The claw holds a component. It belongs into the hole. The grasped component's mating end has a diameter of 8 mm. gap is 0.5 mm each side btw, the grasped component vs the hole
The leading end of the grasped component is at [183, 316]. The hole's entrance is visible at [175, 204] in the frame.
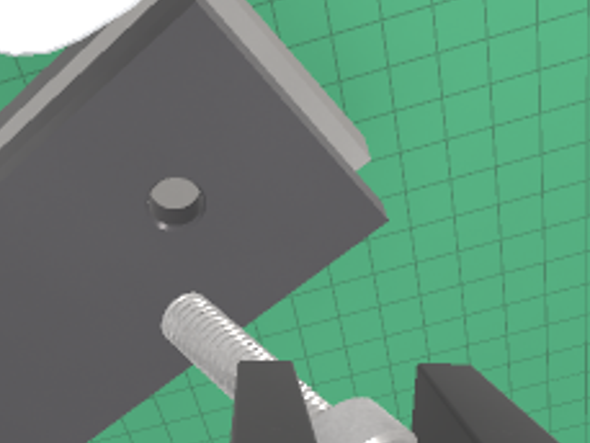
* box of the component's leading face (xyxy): [160, 292, 206, 339]
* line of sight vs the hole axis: 29.0°
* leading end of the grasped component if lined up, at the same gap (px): [183, 335]
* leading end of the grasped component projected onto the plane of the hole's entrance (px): [175, 186]

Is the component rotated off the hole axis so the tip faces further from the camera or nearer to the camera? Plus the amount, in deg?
3.2° nearer

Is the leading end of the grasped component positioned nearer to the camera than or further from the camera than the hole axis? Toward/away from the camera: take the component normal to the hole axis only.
nearer

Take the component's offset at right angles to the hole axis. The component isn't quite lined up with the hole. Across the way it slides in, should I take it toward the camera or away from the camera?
away

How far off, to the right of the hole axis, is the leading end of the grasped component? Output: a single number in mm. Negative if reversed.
0

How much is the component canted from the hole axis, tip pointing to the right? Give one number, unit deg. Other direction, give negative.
-31.8
